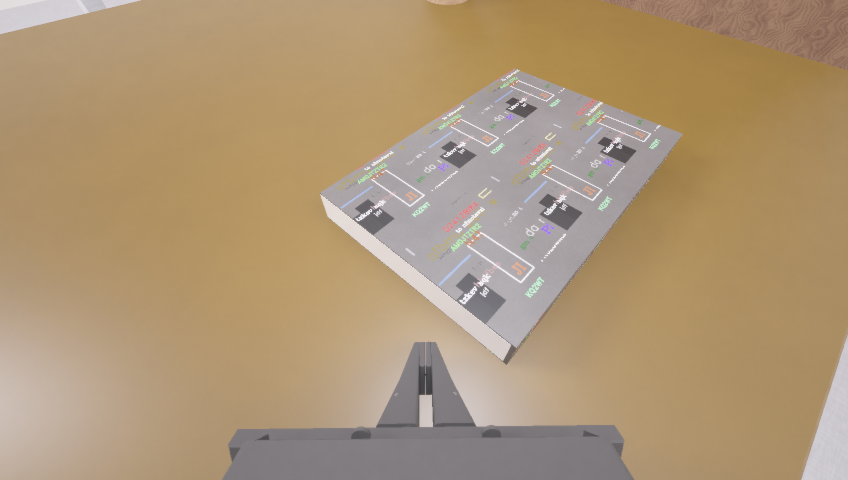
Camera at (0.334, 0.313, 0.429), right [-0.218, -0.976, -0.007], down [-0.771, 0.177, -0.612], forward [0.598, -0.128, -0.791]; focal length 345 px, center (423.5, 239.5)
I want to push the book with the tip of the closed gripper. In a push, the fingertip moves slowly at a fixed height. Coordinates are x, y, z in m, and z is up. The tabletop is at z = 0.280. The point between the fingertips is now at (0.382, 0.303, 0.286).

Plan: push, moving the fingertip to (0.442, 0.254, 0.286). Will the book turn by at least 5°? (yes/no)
no

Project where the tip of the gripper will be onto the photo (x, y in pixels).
(489, 228)
